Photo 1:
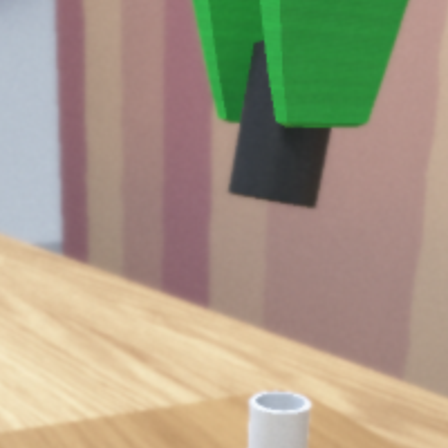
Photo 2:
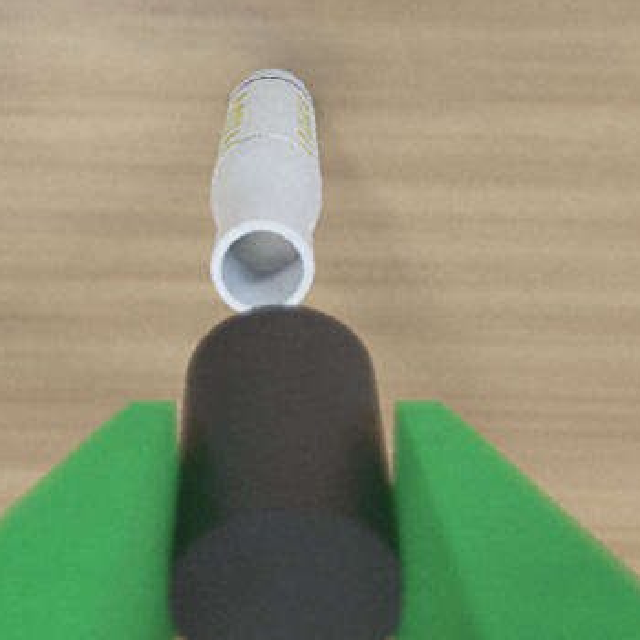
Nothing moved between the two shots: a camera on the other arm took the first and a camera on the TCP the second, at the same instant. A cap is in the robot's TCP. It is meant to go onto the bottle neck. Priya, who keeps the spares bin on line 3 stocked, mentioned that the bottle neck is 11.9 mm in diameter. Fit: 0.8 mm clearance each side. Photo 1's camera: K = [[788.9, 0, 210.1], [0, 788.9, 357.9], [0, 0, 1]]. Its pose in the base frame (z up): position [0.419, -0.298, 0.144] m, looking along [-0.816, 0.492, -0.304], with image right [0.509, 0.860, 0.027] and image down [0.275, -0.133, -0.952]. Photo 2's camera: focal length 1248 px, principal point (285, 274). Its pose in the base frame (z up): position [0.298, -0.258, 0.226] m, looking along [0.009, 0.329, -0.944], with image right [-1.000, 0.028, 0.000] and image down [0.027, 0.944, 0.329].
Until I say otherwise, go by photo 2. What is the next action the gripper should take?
Tilt the cap's back end 10° toward the viewer, pivoting on its leading end. Shift the cap 2.2 mm to the left and 3.0 mm away from the viewer. Then slide it straight on.
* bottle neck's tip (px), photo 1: (280, 401)
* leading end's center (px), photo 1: (271, 201)
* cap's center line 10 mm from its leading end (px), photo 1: (281, 145)
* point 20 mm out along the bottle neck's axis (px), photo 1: (286, 302)
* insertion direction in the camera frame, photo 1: [-0.03, 0.95, 0.30]
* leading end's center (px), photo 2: (280, 383)
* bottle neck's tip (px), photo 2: (262, 270)
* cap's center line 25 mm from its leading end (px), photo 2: (287, 591)
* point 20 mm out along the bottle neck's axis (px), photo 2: (258, 334)
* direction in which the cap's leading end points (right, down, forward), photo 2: [-0.02, -0.49, 0.87]
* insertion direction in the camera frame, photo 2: [0.00, -0.33, 0.94]
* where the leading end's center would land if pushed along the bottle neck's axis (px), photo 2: (281, 245)
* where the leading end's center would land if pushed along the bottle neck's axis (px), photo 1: (261, 399)
